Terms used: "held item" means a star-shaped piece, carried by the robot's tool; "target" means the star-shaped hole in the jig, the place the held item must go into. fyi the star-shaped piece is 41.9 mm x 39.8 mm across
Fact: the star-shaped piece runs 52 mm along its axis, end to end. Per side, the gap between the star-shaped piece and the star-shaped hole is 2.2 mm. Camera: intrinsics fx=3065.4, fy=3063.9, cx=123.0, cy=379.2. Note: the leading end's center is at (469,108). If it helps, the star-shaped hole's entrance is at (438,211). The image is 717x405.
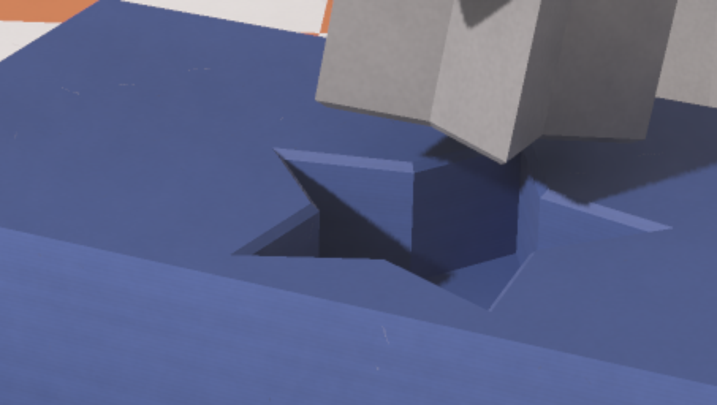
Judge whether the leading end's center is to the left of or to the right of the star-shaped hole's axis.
right
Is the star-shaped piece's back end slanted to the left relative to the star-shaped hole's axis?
no
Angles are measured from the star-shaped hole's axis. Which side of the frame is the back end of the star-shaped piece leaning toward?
Right
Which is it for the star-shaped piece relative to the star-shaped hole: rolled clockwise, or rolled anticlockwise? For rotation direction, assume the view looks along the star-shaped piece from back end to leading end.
clockwise
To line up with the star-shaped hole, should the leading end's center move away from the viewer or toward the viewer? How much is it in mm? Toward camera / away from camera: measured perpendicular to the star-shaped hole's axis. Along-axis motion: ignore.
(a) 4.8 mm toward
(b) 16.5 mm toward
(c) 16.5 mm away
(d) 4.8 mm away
b
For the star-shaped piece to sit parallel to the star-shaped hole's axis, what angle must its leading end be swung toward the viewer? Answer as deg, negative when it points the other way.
-5
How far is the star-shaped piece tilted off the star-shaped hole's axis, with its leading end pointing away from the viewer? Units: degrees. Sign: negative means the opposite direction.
-5
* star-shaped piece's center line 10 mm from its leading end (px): (485,32)
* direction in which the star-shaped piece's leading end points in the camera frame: [-0.15, 0.91, 0.39]
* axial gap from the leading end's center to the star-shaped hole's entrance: 6.9 mm
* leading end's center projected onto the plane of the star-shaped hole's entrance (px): (467,160)
